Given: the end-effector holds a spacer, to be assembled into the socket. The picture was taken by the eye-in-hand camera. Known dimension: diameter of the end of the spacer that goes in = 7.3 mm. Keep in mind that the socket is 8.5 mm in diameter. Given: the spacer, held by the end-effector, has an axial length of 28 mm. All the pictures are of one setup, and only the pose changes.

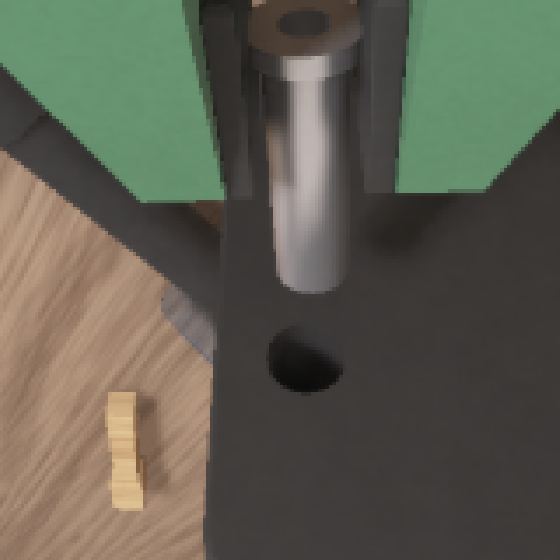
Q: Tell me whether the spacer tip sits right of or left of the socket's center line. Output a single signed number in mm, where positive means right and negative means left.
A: 1.0

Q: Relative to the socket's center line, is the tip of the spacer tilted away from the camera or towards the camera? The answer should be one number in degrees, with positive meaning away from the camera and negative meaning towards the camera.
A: -5.6

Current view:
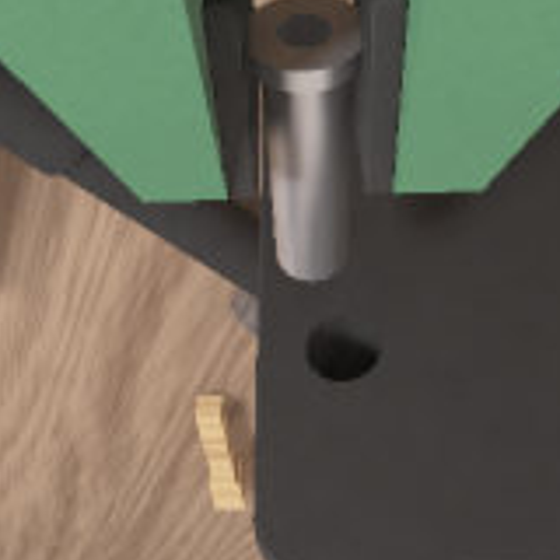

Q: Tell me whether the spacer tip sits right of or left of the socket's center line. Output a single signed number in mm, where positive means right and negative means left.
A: -0.4

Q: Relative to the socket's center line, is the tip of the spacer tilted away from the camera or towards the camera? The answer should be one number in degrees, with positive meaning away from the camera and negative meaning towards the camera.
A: 1.6

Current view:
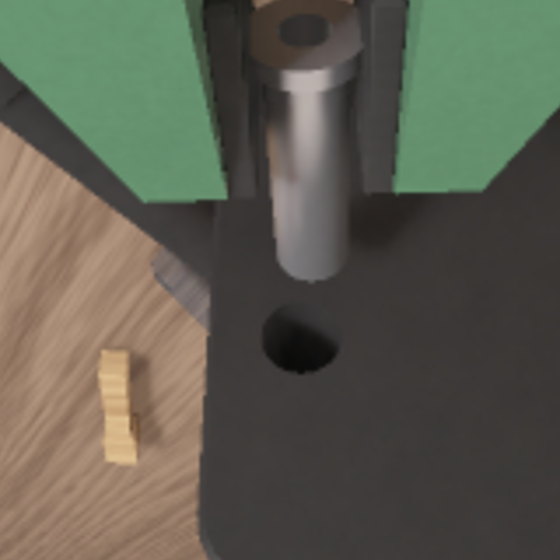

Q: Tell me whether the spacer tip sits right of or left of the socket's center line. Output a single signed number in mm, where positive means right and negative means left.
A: 1.4

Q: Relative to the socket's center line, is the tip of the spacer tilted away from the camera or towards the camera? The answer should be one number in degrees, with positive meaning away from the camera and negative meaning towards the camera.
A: -3.4
